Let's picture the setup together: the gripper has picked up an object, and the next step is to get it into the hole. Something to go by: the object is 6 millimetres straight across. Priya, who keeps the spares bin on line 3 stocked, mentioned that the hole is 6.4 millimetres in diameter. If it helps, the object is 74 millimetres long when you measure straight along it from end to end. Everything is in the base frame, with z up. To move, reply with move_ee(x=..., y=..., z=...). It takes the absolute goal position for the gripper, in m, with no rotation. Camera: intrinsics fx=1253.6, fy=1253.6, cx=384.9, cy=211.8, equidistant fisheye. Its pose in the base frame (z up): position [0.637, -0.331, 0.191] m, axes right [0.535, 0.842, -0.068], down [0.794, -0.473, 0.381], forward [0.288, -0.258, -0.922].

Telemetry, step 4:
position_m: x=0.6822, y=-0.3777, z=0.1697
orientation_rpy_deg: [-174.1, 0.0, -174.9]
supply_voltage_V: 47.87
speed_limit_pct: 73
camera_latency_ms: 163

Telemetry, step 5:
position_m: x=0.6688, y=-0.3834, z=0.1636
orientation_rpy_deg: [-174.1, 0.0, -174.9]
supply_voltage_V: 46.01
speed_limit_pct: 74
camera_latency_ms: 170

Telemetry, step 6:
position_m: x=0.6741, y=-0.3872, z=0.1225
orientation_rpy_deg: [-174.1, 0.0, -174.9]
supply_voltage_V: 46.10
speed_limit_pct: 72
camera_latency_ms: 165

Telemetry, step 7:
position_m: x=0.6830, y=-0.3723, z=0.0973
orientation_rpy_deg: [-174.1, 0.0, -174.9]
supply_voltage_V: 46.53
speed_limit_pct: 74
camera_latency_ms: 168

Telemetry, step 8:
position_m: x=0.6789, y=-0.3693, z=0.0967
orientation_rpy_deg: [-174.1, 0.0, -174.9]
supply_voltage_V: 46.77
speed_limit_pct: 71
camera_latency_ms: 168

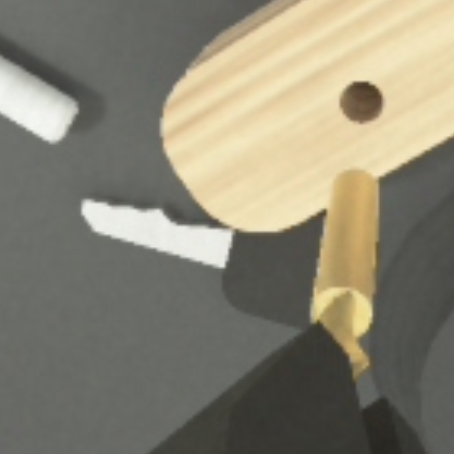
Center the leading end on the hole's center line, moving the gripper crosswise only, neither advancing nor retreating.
move_ee(x=0.6761, y=-0.3695, z=0.0967)

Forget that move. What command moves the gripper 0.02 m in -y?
move_ee(x=0.6789, y=-0.3893, z=0.0967)

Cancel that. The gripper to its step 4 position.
move_ee(x=0.6822, y=-0.3777, z=0.1697)
